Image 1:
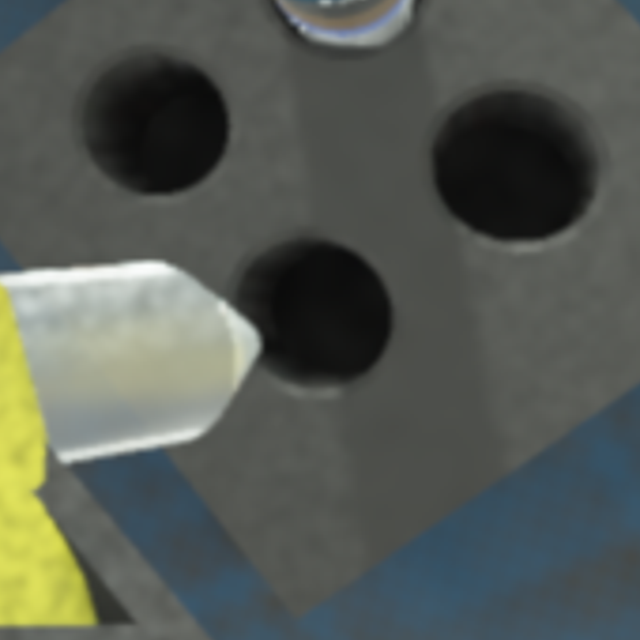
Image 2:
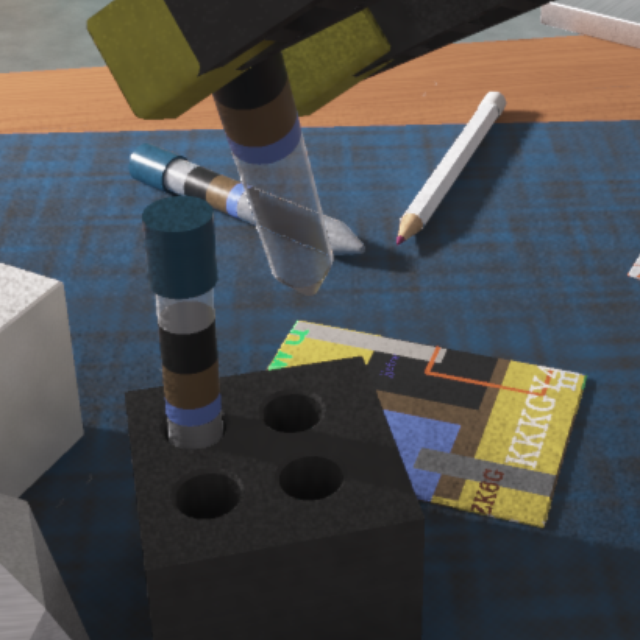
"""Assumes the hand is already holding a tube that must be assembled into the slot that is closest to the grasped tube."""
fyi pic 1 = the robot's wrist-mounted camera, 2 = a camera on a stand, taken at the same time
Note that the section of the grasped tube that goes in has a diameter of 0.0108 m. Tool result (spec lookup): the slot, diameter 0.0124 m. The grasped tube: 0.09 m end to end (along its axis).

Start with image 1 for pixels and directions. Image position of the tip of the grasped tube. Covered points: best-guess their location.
(239, 342)

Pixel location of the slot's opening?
(312, 312)

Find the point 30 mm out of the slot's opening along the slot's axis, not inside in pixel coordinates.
(284, 314)

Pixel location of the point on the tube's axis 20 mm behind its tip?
(57, 365)

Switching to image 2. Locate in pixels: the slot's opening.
(311, 474)

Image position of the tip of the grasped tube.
(310, 289)

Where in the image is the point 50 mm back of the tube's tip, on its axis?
(258, 111)

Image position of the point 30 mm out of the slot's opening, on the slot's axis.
(307, 349)

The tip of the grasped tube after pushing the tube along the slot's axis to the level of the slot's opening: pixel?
(315, 483)

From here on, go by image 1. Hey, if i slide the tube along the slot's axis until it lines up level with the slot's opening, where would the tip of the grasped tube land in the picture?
(290, 333)

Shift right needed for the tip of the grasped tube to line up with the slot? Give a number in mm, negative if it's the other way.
1.8

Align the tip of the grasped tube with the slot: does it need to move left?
No

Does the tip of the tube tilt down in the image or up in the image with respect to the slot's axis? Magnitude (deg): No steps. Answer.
Up, 3.2 degrees

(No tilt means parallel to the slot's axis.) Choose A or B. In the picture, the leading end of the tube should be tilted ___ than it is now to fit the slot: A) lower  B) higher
A

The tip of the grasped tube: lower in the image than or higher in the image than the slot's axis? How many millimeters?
Lower, 1.7 mm

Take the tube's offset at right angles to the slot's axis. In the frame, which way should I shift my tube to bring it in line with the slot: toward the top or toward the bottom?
top

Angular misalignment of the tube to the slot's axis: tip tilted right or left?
Right

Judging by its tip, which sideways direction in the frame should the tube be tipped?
Left
